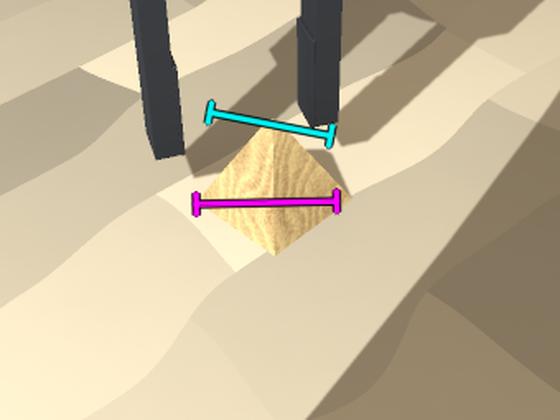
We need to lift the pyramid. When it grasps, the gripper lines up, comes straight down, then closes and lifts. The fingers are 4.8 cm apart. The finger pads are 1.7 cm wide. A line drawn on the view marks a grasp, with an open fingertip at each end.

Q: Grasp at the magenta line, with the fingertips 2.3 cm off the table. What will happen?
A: The fingers miss it, and close on air.
